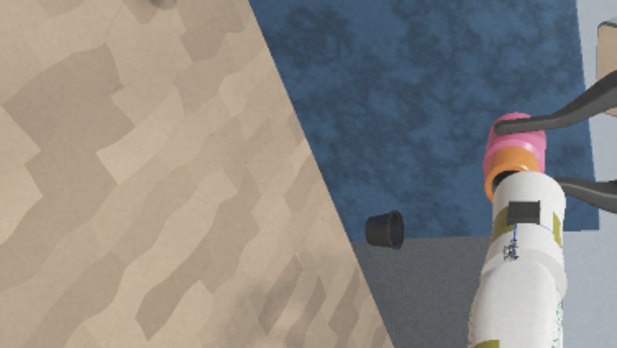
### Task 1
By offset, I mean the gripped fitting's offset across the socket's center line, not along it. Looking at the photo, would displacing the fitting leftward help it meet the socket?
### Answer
Yes
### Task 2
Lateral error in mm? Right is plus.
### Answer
5.3 mm
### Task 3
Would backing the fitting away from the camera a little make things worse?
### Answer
No
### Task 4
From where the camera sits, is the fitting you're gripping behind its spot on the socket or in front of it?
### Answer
In front
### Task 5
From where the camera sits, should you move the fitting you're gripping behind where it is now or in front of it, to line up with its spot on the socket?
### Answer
Behind
